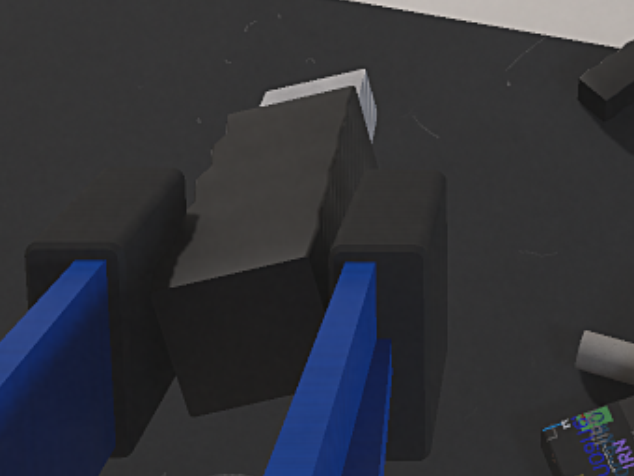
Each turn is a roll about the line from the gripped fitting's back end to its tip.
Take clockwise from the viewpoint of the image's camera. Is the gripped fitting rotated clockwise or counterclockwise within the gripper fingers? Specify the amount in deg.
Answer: Counterclockwise, 13°
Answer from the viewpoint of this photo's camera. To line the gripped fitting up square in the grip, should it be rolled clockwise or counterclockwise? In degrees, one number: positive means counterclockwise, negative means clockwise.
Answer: -13
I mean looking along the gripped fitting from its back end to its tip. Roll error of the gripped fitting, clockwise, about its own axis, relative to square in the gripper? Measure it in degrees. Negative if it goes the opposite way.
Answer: -13
